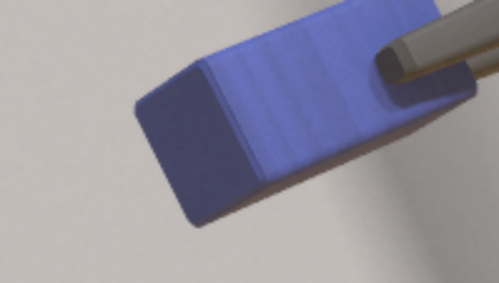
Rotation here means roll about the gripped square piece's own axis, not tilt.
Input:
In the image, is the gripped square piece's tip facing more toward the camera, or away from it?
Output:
toward
